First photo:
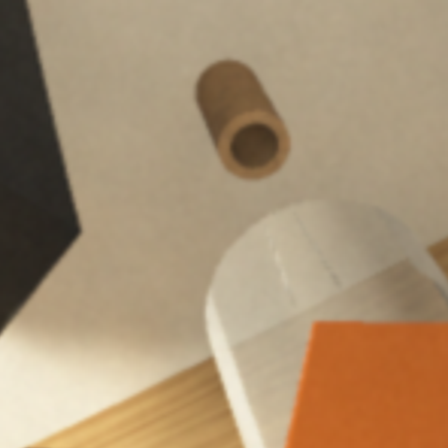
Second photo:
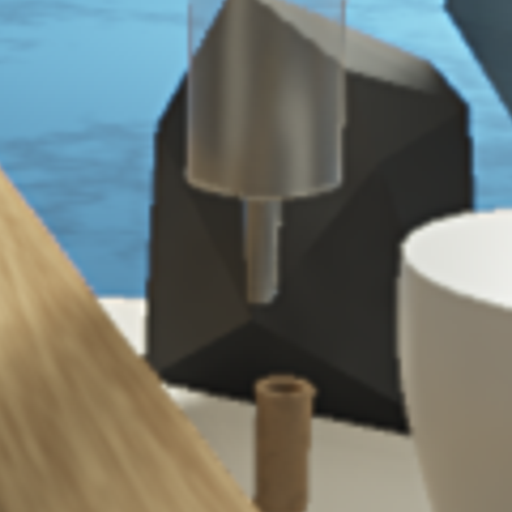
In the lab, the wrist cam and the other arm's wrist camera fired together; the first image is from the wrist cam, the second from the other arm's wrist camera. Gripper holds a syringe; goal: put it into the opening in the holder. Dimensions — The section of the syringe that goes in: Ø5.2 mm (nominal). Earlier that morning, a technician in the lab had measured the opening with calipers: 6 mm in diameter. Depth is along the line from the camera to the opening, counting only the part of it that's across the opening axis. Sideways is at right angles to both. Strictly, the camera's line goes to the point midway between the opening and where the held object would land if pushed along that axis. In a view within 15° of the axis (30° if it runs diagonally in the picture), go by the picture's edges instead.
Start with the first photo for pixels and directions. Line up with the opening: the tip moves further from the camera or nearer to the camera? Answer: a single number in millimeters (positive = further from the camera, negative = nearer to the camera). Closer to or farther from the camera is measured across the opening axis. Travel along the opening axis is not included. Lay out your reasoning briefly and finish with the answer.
The first photo: tip at [282, 226], opening at [254, 145]
The second photo: tip at [260, 298], opening at [284, 387]
Let g be the gap along the axis, d the offset away from the first photo's camera, and s the offset to the right in the first photo
s ≈ -1.2 mm
In the first photo it looks 9.4 mm out along the axis: 0.4 g + 0.92 d + 0.01 s = 9.4
In the second photo it looks 13.6 mm out along the axis: 0.94 g - 0.11 d - 0.32 s = 13.6
Solving: g = 14.5 mm, d = 3.9 mm
=> -3.9
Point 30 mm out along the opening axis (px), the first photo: [309, 253]
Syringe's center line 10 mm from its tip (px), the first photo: [302, 265]
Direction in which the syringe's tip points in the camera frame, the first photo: [-0.32, -0.30, 0.90]
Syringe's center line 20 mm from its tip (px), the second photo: [263, 172]
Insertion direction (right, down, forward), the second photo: [-0.02, 0.92, 0.40]
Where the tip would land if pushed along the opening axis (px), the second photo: [258, 386]
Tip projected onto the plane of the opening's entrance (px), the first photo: [258, 176]
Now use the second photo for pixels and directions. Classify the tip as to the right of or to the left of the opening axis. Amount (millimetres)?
4.1 mm left
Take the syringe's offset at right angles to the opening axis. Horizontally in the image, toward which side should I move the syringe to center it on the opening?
The right.
